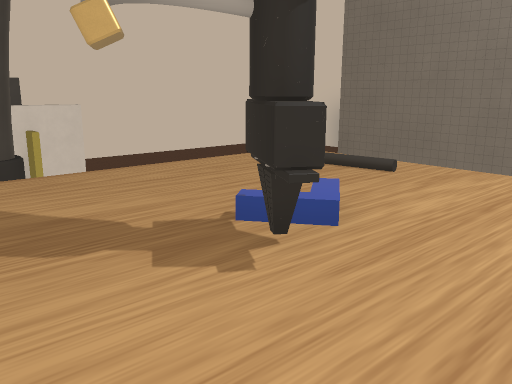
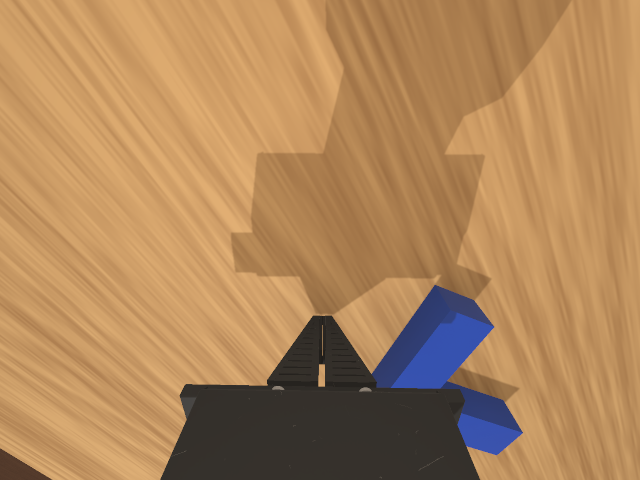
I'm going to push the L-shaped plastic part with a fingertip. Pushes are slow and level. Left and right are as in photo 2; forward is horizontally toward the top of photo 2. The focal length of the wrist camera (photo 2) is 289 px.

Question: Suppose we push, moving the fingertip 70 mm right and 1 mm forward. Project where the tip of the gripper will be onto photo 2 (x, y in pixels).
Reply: (445, 322)

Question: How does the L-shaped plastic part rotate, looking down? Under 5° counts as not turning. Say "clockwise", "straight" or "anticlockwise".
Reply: clockwise
